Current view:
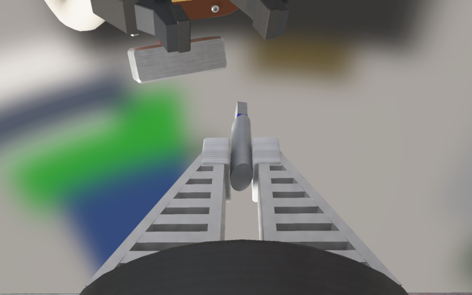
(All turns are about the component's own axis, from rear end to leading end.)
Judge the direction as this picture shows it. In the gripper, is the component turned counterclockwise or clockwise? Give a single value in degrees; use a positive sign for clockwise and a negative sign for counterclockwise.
11.0
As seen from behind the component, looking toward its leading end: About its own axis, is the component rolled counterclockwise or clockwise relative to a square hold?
clockwise
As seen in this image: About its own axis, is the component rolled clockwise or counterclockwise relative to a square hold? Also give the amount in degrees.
clockwise, 11.0°
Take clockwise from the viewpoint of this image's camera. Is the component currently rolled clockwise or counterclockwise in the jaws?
clockwise
